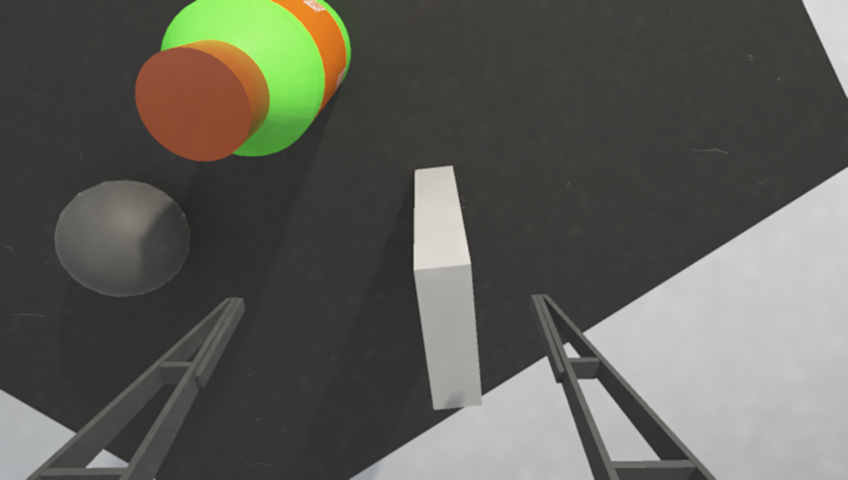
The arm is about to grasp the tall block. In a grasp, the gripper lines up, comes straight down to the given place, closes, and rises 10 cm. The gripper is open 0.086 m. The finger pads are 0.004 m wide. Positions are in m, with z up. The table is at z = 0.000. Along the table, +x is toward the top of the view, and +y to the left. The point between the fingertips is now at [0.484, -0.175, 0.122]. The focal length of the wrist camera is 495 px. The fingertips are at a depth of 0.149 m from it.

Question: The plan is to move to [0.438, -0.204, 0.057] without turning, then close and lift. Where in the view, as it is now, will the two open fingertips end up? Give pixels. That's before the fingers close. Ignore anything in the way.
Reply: [367, 304] and [554, 302]

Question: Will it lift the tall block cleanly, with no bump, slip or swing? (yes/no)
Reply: yes
